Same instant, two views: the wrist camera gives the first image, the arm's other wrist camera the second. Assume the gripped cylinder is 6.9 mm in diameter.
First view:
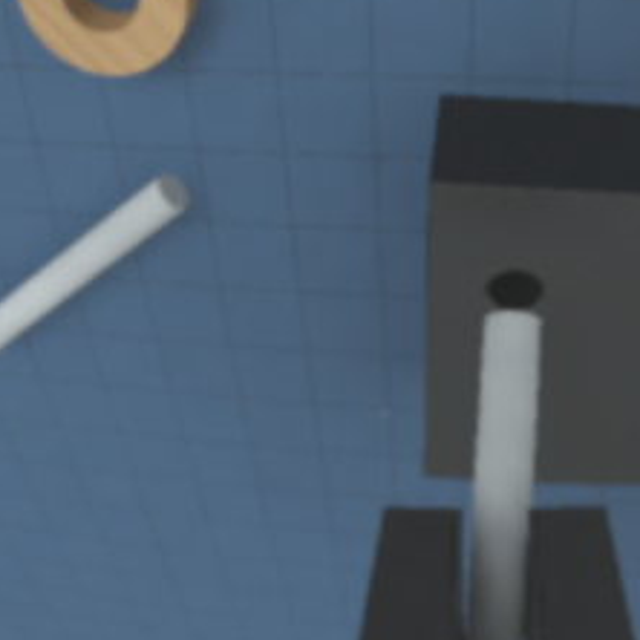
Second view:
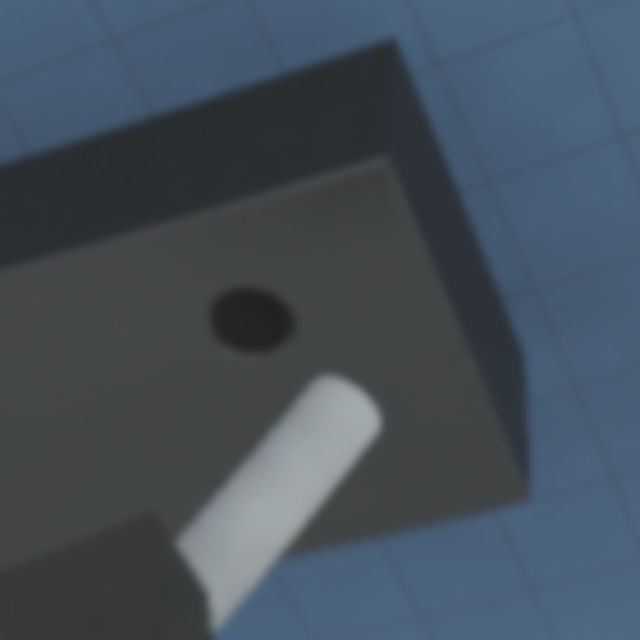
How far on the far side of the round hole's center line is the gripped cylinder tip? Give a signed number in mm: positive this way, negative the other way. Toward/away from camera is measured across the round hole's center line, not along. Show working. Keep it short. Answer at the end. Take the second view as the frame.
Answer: The second view: tip at (345, 407), round hole at (250, 325)
The first view: tip at (512, 320), round hole at (515, 293)
Let g be the gap along the axis, d the offset away from the second view's camera, and s the offset to the right in the second view
s ≈ 9.6 mm
In the second view it looks 5.5 mm out along the axis: 0.6 g + 0.8 d - 0.04 s = 5.5
In the first view it looks -0.3 mm across the axis (right is positive): 0.85 d + 0.53 s = -0.3
Solving: g = 18.3 mm, d = -6.3 mm
Answer: -6.3
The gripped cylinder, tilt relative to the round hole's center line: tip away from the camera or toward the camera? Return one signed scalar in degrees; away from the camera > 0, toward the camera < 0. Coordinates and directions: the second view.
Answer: -15
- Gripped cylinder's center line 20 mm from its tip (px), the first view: (504, 476)
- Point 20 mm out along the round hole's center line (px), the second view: (222, 460)
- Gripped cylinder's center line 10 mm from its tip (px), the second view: (279, 487)
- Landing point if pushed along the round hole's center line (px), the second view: (357, 285)
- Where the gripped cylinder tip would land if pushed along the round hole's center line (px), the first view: (513, 232)
